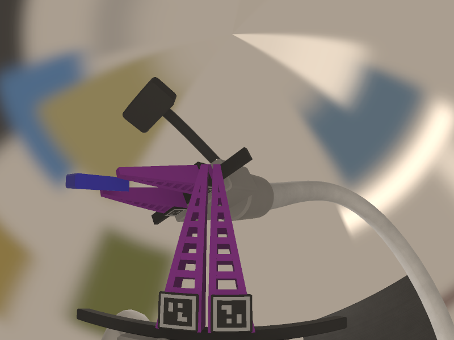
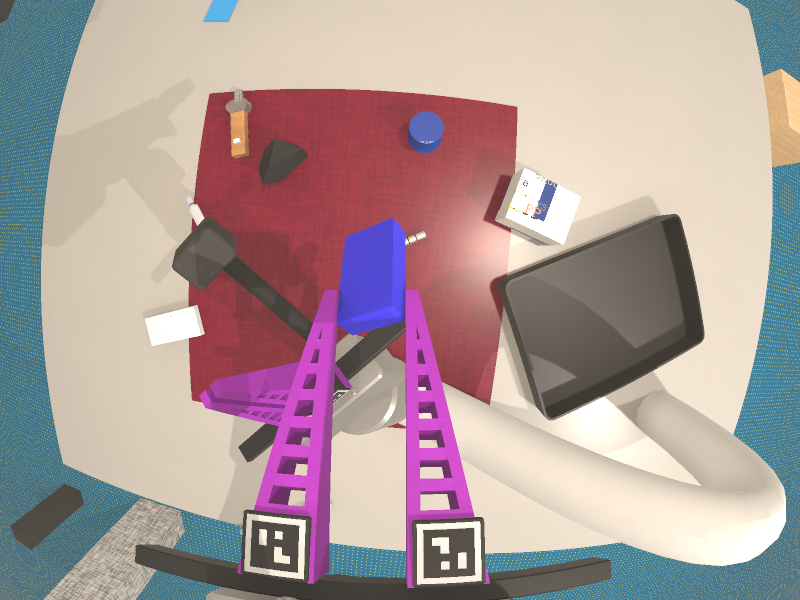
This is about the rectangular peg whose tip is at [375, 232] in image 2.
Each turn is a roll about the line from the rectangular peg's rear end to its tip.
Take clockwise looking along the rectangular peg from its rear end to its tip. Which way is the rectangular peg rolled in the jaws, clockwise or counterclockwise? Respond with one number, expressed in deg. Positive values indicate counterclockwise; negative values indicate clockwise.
29
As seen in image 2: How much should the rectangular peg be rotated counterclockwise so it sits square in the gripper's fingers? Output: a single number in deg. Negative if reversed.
-29
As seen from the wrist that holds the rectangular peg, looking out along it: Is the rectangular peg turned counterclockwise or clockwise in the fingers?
Counterclockwise
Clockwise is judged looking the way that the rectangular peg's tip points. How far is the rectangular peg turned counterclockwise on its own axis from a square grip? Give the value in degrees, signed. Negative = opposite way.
29
